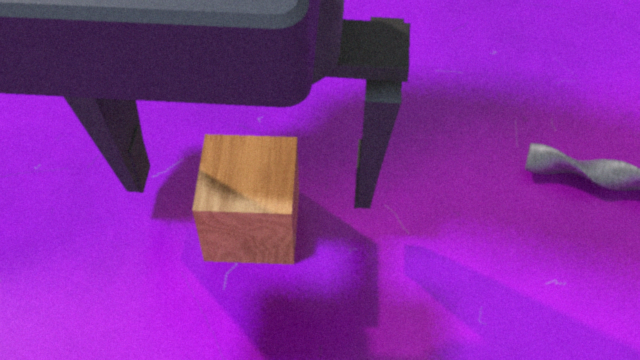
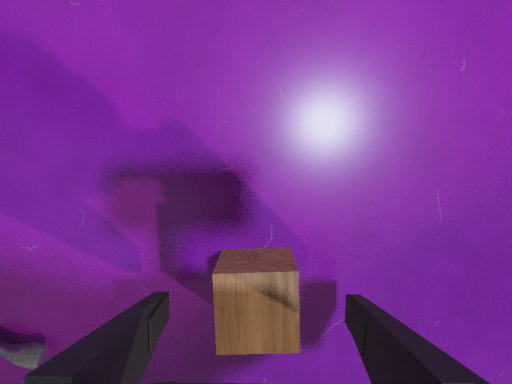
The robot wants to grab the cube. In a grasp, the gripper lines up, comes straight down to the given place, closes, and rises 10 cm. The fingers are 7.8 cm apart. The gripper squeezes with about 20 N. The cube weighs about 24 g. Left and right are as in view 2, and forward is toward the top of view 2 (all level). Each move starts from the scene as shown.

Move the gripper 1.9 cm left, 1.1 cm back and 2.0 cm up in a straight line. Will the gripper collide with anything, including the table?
No.

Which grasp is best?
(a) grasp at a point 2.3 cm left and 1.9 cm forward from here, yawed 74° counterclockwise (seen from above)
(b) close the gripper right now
(b)

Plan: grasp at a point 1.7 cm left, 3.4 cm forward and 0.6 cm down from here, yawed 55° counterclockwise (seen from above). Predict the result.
A finger catches its edge, and pushes it aside.

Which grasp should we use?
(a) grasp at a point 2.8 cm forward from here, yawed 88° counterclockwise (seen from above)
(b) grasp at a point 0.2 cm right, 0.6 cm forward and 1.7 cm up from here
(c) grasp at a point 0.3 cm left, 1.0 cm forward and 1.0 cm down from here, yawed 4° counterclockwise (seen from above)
(c)

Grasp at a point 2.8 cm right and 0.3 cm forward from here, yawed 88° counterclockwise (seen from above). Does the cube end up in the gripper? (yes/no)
no

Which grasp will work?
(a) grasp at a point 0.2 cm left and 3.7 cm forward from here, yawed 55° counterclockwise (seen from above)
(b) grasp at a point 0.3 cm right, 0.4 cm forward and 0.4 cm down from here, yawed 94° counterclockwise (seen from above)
(b)

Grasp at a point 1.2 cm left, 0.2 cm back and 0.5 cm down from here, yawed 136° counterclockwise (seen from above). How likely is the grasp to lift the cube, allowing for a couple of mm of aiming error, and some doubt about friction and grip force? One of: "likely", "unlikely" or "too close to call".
too close to call

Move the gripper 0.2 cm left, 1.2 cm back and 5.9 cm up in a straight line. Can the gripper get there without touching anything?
Yes.

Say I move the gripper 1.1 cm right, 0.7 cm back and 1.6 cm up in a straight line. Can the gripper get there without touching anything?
Yes.
